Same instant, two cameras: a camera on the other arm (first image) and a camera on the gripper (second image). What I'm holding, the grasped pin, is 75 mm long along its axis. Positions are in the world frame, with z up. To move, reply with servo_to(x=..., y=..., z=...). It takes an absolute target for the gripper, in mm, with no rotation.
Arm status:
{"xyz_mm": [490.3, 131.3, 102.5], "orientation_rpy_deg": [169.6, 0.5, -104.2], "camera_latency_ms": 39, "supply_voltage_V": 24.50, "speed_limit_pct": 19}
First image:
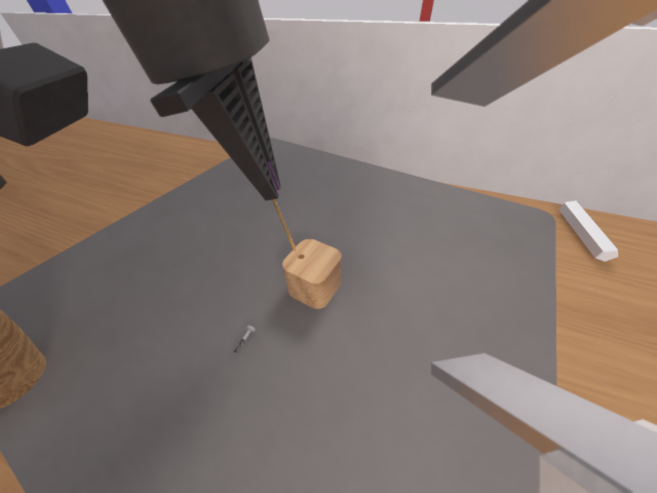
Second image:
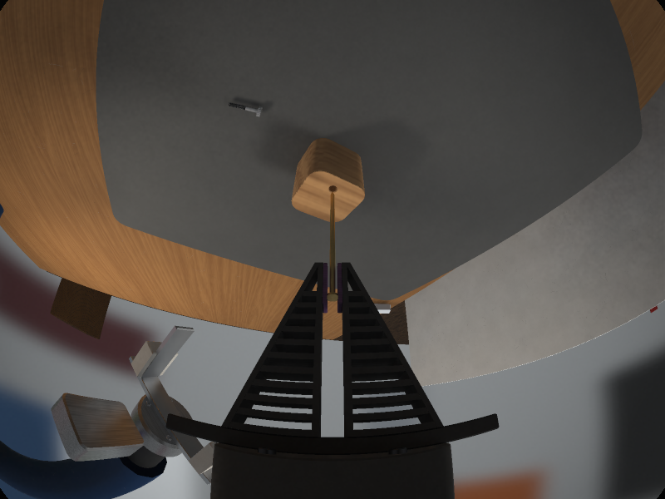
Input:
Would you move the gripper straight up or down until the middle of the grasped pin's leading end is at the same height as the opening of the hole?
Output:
servo_to(x=490.3, y=131.3, z=95.9)
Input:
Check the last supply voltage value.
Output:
24.50 V
